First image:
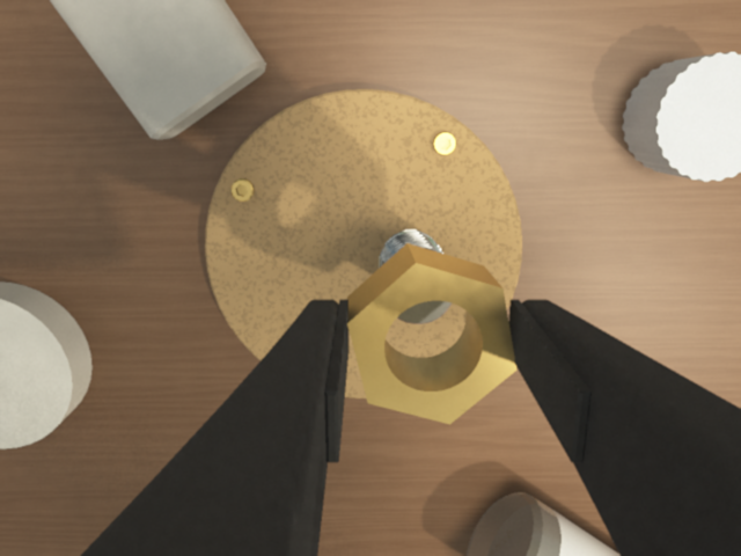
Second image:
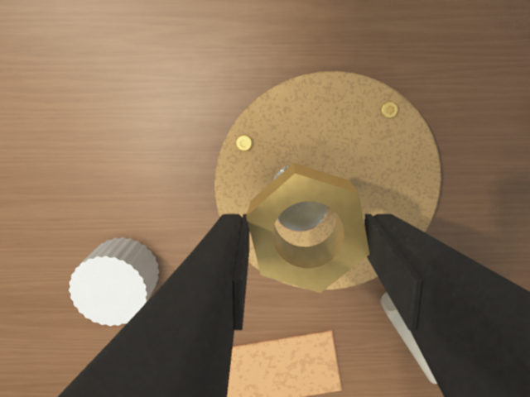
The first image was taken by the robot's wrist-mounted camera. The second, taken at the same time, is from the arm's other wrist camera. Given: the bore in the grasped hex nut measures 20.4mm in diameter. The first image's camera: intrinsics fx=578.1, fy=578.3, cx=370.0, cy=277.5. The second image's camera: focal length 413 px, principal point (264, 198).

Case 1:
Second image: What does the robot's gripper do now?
Swing the grasped hex nut's back end 2.0 deg to the right, pivoting on its leading end. Shift the grasped hex nut 0.7 mm to the left and 1.6 mm further from the camera. Then guide it straight on.
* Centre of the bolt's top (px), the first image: (418, 290)
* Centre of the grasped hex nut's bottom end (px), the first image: (423, 317)
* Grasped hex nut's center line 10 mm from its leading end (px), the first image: (428, 334)
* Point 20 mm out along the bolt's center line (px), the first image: (425, 316)
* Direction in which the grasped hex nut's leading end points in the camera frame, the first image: [-0.04, -0.29, 0.96]
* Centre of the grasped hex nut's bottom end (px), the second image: (305, 217)
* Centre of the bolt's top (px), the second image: (300, 207)
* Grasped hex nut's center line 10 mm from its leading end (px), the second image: (306, 227)
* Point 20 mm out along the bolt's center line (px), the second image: (305, 226)
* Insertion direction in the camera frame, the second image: [0.00, -0.28, 0.96]
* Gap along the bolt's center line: 16.0 mm
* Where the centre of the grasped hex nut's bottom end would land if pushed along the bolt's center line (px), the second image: (300, 203)
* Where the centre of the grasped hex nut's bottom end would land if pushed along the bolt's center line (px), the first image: (417, 296)

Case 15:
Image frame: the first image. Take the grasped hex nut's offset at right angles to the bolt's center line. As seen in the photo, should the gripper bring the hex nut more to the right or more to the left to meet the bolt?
It should bring it more to the right.

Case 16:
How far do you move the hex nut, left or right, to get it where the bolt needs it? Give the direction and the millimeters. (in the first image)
0.7 mm right

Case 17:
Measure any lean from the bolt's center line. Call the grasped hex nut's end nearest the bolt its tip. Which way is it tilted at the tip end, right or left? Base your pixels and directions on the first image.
left

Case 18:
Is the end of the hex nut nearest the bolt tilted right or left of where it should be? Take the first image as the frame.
left
